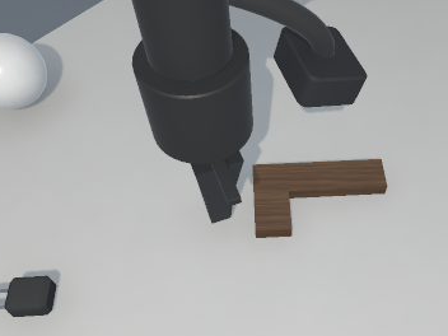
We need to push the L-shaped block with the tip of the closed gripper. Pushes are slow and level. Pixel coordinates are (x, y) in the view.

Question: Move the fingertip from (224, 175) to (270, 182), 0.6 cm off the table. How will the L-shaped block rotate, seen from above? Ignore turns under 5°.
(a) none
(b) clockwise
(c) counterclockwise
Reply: a
